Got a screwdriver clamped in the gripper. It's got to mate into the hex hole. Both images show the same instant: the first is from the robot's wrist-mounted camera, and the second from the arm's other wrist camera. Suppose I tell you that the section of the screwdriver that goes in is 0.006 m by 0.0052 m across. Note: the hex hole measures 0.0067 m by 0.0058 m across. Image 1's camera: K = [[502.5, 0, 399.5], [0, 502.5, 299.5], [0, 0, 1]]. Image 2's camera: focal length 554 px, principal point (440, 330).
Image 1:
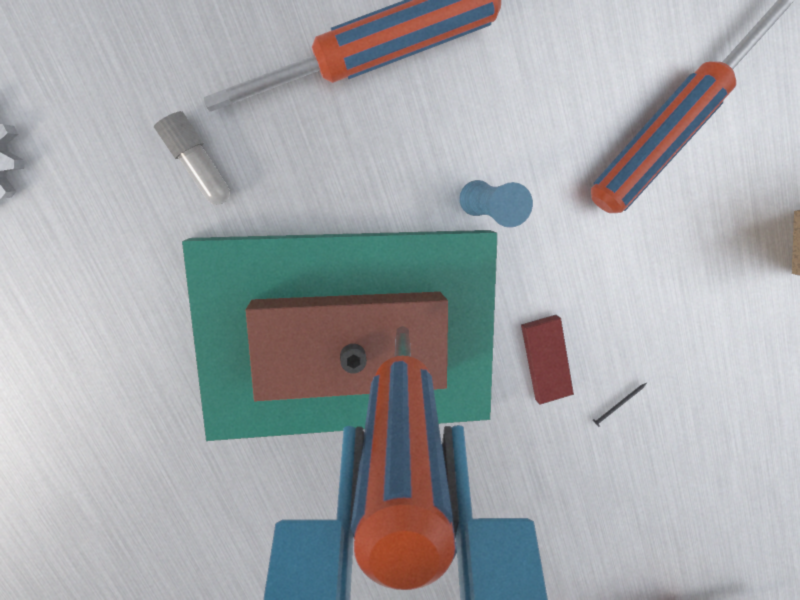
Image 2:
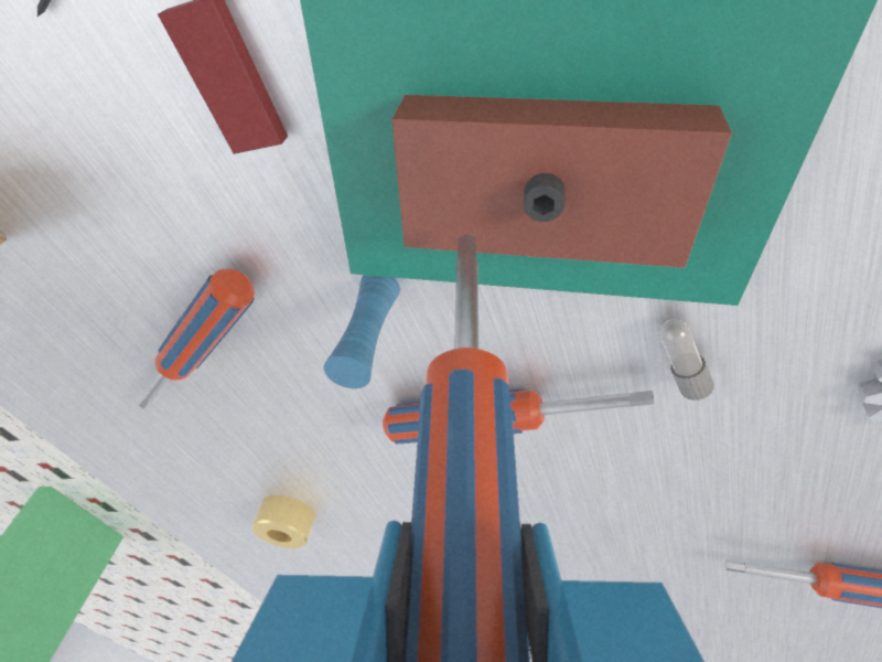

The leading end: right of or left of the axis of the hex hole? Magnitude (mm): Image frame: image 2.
20 mm left
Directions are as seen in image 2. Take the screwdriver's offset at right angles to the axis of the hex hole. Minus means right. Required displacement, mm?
-20 mm
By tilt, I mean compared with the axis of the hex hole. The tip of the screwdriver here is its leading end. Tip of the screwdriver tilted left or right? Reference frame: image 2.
Left
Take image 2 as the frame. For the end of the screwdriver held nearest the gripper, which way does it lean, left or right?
right
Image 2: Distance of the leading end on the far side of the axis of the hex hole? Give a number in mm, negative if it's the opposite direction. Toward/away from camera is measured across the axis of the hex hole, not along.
14
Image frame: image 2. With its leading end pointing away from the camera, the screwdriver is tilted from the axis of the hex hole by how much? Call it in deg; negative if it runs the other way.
1
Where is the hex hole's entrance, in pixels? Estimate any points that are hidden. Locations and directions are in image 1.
(353, 361)
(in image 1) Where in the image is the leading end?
(402, 332)
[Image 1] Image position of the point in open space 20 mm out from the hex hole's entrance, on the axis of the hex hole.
(355, 380)
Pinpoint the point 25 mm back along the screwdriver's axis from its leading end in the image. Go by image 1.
(402, 352)
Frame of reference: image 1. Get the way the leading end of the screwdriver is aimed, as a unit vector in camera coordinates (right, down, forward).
[0.00, -0.25, 0.97]
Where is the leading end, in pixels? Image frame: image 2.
(466, 241)
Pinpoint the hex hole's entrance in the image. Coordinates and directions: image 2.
(543, 205)
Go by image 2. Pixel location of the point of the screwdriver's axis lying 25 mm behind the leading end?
(466, 297)
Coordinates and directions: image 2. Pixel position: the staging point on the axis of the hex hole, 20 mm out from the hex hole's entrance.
(540, 247)
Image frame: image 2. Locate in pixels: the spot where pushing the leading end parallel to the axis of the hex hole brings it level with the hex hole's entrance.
(467, 238)
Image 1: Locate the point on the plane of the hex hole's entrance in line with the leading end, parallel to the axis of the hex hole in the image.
(402, 330)
